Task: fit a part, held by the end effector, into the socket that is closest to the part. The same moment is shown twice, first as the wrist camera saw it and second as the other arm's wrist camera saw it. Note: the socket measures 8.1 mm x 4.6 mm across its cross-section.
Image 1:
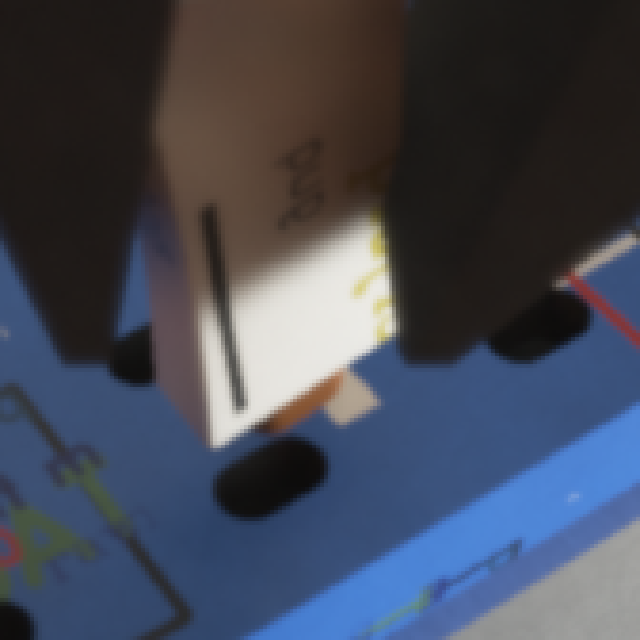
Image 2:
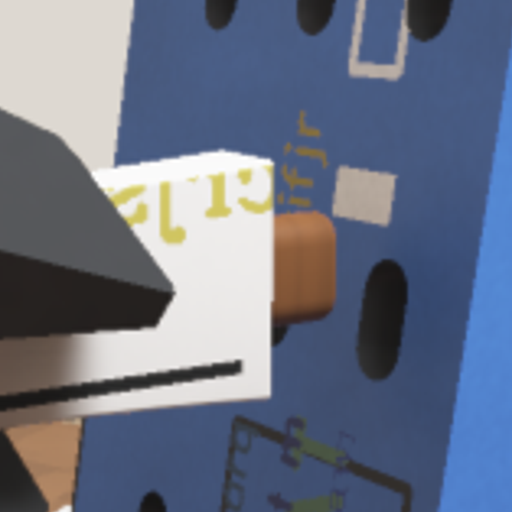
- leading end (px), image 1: (290, 396)
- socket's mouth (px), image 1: (270, 477)
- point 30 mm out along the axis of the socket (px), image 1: (305, 154)
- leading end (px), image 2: (319, 265)
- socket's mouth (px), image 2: (381, 320)
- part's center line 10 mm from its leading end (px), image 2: (189, 281)
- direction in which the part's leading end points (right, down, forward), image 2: [0.83, -0.13, 0.53]
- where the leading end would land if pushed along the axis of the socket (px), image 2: (366, 269)
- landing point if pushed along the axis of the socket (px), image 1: (286, 430)

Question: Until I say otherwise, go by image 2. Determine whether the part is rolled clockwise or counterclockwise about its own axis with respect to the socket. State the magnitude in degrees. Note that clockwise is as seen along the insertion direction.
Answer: clockwise, 1°

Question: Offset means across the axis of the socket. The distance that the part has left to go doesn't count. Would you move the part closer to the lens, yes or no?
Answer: Yes

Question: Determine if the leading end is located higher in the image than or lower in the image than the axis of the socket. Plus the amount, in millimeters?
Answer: higher, 3.3 mm

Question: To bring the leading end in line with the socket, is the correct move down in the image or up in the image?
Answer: down

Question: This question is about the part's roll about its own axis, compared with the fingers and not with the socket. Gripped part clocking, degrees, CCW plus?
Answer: +30°

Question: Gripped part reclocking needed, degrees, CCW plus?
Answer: -30°

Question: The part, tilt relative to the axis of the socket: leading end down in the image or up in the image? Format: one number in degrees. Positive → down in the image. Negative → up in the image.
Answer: -10

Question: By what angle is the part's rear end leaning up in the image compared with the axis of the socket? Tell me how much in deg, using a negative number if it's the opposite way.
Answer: -10

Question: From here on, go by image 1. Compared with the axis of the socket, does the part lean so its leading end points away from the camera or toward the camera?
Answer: away
